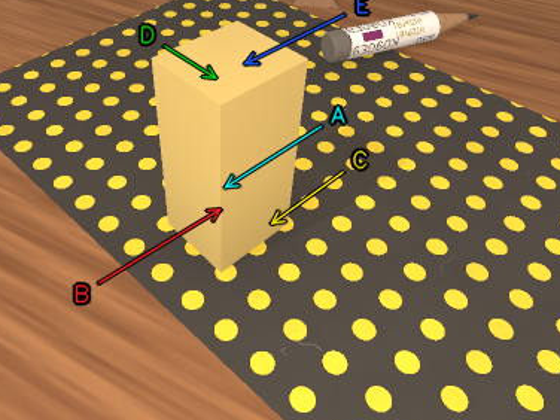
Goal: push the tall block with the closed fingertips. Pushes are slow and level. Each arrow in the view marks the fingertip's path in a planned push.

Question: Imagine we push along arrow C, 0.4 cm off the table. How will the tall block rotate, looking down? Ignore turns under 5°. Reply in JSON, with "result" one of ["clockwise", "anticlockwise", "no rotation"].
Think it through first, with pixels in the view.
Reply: The push goes from (343, 171) to (272, 223).
In the view, it goes mostly left.
The center of mass is at (228, 152). Projected to the push's height, it's at (228, 216).
The push's line passes below the center of mass.
Pushing left, below the center of mass, turns it clockwise.
Answer: {"result": "clockwise"}
